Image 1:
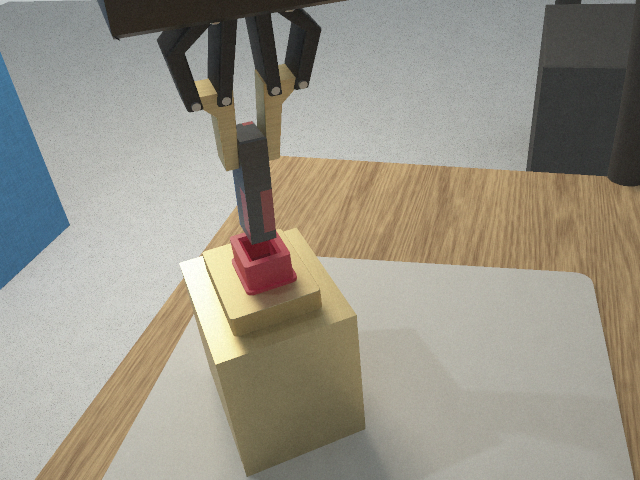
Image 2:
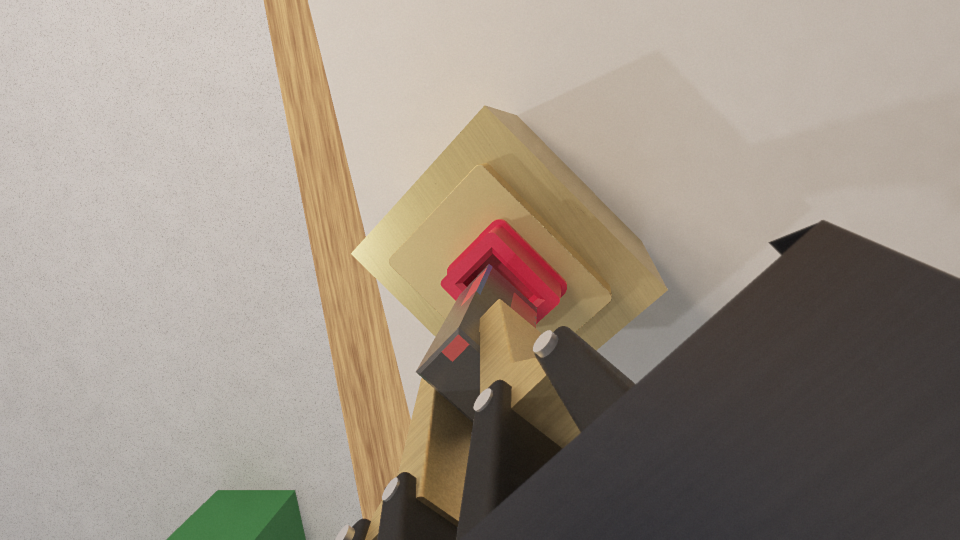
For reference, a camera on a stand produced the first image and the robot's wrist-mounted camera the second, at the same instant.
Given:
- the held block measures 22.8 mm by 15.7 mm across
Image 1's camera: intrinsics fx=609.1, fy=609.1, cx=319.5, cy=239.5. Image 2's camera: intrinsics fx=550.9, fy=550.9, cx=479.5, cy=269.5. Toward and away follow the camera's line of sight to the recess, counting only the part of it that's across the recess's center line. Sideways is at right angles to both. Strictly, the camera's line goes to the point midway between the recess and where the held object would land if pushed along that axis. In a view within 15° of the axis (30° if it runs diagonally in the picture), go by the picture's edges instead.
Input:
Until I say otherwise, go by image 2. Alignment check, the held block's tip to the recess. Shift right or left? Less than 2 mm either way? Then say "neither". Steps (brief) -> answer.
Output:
Tip at (498, 300), recess at (499, 291)
Gap along the axis ≈ 10.2 mm
Pushed straight in, it lands at (502, 292)
Its miss has a component of 3.3 px right
Scale that way ≈ 2.7 px/mm
Offset = 3.3 / 2.7 = 1.2 mm
Answer: neither
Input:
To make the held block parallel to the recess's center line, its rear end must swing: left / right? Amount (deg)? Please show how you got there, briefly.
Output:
Tip at (498, 300)
50 mm back along its center line: (481, 354)
If it were straight, that would be at (469, 353)
The difference has a component of 10.3 px right
At about 3.77 px/mm, that's 10.3 / 3.77 = 2.7 mm
Its rear end leans asin(2.7 / 50) = 3° that way, so its tip points left
Answer: Left, 3 degrees
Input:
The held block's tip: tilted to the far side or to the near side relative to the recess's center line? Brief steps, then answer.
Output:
If it were straight, the held block would be seen about 19° from end-on
It's seen about 17° from end-on
Its rear end leans 19 - 17 = 2° to the near side, so its tip points to the far side
Answer: Far side
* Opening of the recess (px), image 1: (259, 245)
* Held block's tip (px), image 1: (258, 232)
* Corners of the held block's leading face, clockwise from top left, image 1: (242, 226), (263, 220), (274, 238), (253, 244)
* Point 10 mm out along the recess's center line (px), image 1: (256, 232)
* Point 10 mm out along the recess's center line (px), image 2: (494, 299)
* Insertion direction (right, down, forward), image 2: [0.18, -0.23, 0.96]
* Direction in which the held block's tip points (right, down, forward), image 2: [0.12, -0.23, 0.97]
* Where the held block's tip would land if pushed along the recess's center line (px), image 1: (260, 245)
